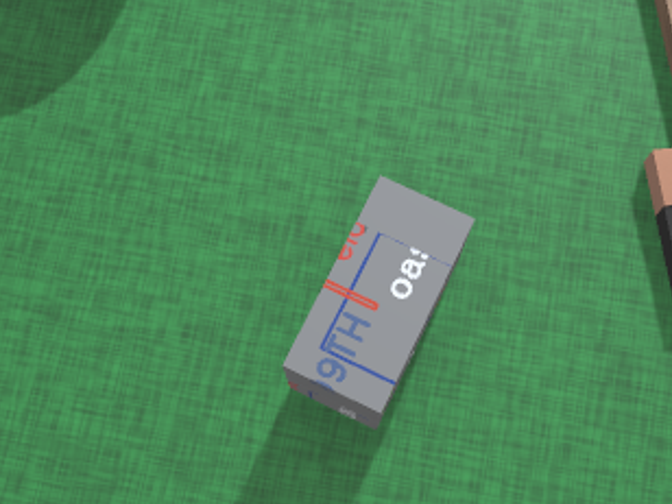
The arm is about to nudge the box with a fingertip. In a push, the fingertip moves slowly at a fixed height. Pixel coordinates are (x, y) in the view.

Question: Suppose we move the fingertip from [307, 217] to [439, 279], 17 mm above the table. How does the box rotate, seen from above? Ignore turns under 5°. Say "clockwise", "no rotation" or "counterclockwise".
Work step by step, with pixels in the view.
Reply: In the view, it goes mostly right.
The center of mass is at [378, 307]. Projected to the push's height, it's at [377, 313].
The push's line passes above the center of mass.
Pushing right, above the center of mass, turns it clockwise.
Answer: clockwise
